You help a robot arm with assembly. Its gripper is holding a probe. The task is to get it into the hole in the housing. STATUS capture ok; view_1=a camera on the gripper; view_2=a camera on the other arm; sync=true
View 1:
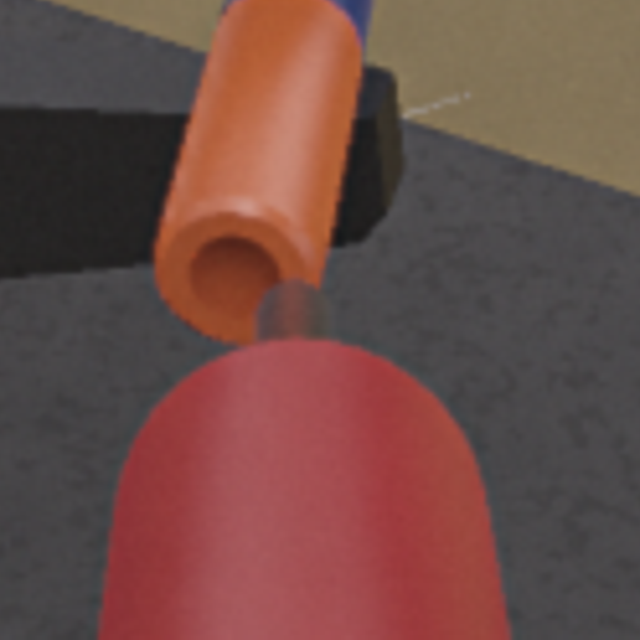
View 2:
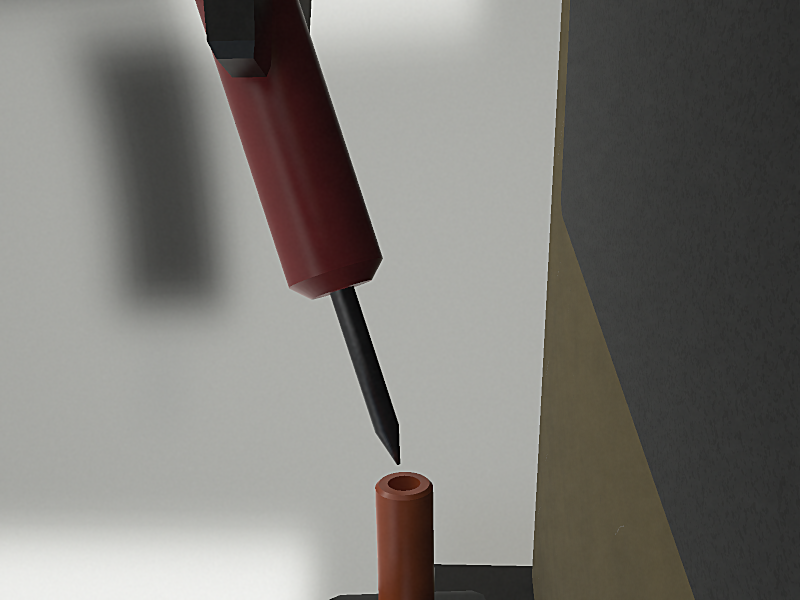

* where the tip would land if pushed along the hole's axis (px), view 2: (398, 473)
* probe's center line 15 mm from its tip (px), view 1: (298, 430)
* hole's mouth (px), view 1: (235, 277)

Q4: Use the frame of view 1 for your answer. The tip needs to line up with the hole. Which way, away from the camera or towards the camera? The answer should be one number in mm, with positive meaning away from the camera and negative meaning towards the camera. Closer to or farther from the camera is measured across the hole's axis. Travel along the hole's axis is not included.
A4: 1.2

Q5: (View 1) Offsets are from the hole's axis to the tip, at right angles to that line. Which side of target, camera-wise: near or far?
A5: Near.
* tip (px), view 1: (294, 282)
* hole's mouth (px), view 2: (404, 483)

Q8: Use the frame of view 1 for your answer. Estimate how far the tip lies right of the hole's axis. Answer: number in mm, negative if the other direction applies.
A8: 2.2
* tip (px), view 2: (398, 464)
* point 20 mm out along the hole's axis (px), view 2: (400, 306)
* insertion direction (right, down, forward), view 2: [0.02, 0.99, 0.16]

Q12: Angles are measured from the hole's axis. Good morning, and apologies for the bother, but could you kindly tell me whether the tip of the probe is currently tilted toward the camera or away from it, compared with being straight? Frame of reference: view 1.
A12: Away

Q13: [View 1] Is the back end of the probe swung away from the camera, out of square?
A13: No

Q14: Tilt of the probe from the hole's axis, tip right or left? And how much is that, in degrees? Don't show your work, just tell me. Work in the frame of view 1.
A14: 3.8° left

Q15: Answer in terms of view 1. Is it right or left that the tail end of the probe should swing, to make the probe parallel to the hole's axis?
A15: left
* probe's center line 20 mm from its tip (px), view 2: (344, 299)
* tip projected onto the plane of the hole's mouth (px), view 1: (298, 264)

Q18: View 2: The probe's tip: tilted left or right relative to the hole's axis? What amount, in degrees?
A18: 16.8° right

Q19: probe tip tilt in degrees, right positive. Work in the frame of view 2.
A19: 16.8
